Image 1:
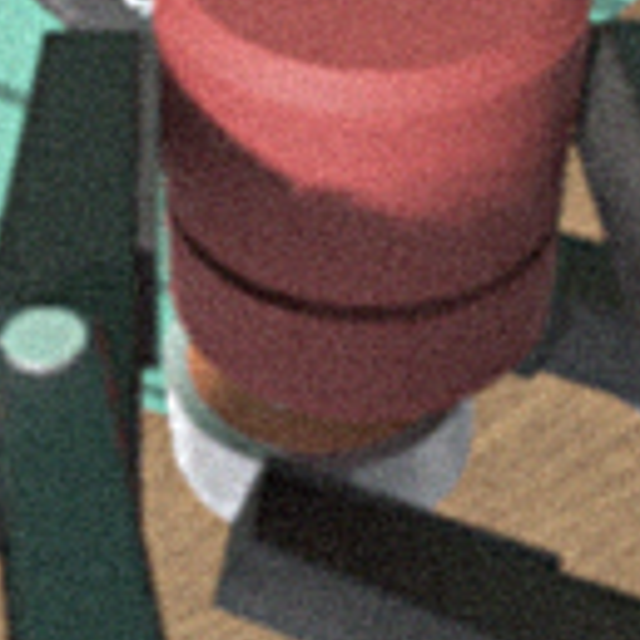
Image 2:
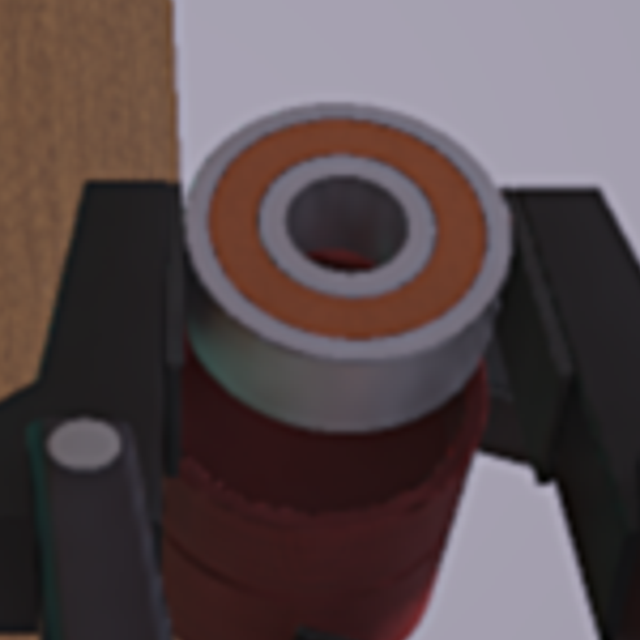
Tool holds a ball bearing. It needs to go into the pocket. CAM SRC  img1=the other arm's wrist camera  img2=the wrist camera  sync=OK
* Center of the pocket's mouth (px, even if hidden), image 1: (356, 276)
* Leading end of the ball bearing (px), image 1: (318, 348)
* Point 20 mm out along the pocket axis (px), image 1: (350, 428)
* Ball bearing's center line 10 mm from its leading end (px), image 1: (321, 422)
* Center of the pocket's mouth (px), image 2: (310, 374)
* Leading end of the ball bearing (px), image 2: (334, 296)
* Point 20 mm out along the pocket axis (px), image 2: (330, 231)
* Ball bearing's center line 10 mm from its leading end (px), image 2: (346, 226)
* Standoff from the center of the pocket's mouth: 0.78 cm
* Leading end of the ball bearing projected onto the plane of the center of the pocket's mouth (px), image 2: (327, 348)
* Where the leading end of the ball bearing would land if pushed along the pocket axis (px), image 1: (319, 286)

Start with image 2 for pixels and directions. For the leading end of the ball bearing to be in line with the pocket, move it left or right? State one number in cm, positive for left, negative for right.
0.11

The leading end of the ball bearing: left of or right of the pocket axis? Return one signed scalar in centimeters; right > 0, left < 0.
0.11

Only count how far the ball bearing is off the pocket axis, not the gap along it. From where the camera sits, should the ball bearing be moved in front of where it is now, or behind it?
in front

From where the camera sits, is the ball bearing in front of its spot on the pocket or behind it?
behind

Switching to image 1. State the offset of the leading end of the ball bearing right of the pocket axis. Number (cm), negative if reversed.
-0.30

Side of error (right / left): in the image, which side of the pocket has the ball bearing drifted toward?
Left
